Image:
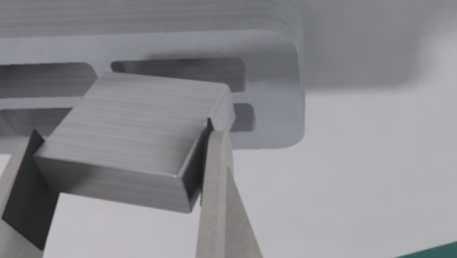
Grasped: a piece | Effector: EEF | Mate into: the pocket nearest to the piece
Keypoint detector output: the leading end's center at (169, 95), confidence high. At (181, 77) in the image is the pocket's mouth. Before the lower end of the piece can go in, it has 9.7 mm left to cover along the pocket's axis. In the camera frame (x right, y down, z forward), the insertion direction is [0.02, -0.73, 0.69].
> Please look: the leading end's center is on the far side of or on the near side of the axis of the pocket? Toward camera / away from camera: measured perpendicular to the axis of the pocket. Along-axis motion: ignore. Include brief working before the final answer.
Leading end at (169, 95), pocket at (181, 77)
Gap along the axis ≈ 9.7 mm
Pushed straight in, it lands at (176, 66)
Its miss has a component of 9.4 px to the near side
Scale that way ≈ 2.5 px/mm
Offset = 9.4 / 2.5 = 3.8 mm
Final answer: near side
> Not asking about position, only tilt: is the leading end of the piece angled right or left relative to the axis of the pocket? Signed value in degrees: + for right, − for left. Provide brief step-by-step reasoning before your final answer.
Leading end at (169, 95)
20 mm back along its center line: (129, 157)
If it were straight, that would be at (150, 167)
The difference has a component of 23.5 px left
At about 4.83 px/mm, that's 23.5 / 4.83 = 4.9 mm
Its rear end leans asin(4.9 / 20) = 14° that way, so its leading end points right
Final answer: 14
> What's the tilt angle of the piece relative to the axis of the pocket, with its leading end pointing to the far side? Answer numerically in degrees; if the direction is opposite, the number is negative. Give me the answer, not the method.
4
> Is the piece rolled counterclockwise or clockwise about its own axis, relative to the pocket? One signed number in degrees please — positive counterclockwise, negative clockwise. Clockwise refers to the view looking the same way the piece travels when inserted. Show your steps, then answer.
Across its leading end, its midline runs from (108, 88) to (233, 102)
Matched to the pocket, that would run from (108, 87) to (233, 103)
So it's rolled about 1° counterclockwise
Final answer: 1
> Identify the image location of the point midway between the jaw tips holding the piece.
(133, 143)
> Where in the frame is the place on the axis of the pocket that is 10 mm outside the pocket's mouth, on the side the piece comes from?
(173, 107)
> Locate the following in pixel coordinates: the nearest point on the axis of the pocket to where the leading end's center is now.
(174, 106)
